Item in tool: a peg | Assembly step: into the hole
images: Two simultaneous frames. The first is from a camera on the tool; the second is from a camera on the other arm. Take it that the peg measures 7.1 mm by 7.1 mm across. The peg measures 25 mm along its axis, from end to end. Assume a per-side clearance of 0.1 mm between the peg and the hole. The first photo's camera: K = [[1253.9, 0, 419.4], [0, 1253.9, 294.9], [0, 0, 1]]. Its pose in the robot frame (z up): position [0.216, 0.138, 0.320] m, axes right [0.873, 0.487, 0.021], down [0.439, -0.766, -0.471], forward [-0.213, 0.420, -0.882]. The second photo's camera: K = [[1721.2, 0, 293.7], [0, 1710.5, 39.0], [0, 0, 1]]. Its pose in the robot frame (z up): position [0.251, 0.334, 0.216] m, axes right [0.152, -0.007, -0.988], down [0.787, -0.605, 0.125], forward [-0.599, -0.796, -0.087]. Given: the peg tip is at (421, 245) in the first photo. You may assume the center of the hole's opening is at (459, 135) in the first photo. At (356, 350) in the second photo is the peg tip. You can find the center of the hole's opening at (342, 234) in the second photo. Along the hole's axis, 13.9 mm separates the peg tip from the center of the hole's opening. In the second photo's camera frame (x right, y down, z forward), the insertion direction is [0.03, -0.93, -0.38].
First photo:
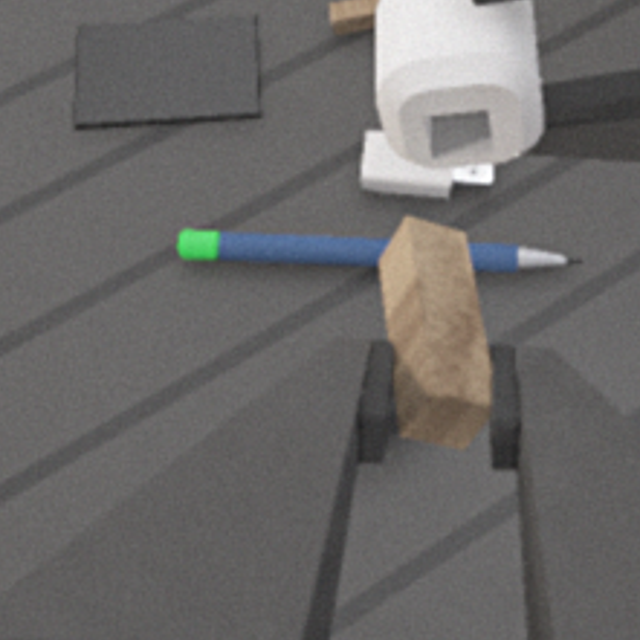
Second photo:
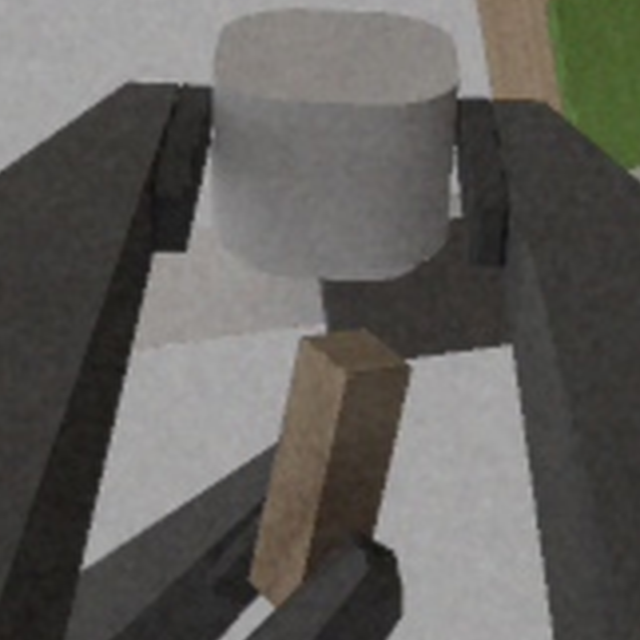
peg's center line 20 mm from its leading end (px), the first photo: (443, 383)
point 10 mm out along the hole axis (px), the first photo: (462, 203)
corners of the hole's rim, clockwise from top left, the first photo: (423, 117), (488, 109), (494, 152), (432, 159)
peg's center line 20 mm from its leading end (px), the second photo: (312, 549)
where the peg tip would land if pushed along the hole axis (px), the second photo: (363, 207)
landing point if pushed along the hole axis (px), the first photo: (419, 149)
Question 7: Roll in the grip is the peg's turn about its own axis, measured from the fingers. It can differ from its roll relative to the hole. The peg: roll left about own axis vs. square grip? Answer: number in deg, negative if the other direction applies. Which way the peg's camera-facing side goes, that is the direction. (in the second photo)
-25
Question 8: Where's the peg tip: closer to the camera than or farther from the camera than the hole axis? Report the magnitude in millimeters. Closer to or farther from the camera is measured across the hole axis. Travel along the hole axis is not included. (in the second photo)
farther, 5.0 mm
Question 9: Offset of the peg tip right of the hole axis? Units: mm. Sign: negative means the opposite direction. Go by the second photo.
1.7
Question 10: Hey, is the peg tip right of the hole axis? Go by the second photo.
yes
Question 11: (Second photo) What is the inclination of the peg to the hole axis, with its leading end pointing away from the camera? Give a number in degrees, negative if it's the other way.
7
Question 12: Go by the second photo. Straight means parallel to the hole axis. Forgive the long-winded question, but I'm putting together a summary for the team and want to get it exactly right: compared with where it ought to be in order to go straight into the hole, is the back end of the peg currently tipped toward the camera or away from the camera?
Toward
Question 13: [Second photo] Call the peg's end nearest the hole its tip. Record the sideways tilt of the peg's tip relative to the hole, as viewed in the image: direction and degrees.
Right, 9°
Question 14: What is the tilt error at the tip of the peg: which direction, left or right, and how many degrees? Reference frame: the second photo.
Right, 9°
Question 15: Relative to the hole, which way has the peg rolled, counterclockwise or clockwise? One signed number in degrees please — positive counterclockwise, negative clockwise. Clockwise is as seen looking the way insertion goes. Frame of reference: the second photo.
-35
